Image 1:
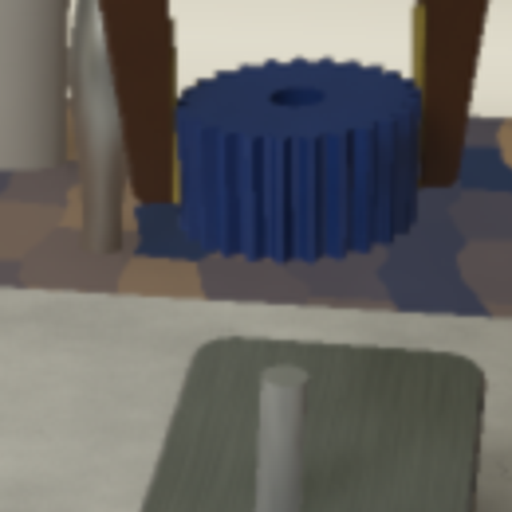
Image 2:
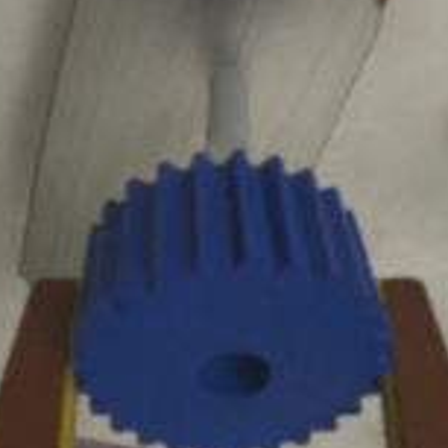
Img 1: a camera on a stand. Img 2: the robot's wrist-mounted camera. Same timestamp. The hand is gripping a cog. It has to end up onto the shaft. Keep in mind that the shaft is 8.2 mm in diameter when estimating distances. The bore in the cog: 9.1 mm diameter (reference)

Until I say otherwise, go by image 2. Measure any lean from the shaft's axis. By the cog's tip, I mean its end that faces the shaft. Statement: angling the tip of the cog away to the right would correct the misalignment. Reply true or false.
true
